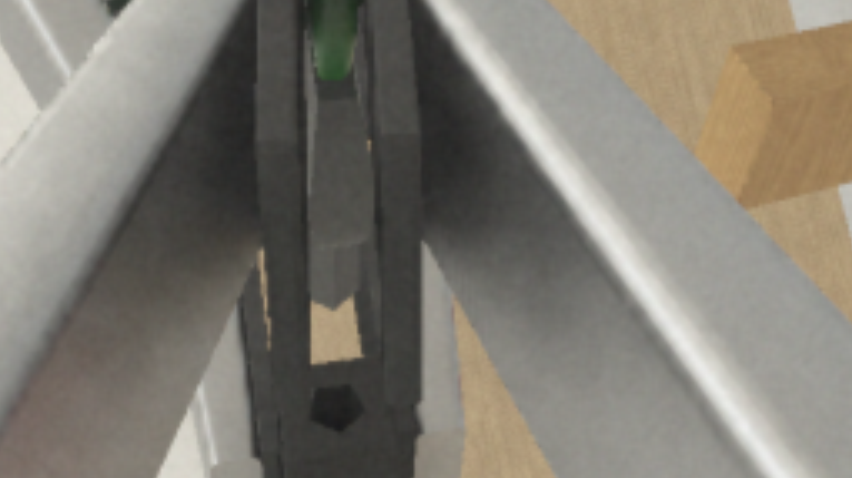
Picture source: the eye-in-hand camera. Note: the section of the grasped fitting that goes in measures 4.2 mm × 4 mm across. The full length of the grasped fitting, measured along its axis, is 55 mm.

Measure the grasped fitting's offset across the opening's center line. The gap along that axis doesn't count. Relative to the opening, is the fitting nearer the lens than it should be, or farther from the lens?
Farther
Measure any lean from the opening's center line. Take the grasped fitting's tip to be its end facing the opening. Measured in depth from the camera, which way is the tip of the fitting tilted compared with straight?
Away from the camera
